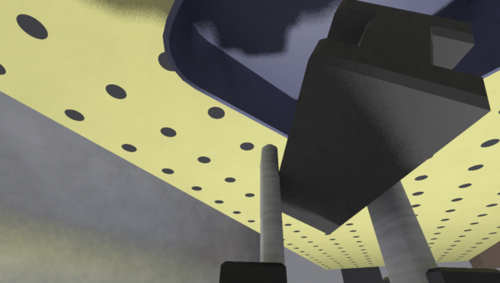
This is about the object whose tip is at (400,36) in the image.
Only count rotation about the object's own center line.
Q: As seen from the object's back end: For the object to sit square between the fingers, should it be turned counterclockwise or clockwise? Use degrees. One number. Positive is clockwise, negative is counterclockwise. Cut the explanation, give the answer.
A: 25
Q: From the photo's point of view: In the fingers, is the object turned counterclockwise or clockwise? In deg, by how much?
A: clockwise, 25 deg
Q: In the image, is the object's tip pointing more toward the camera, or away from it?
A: toward
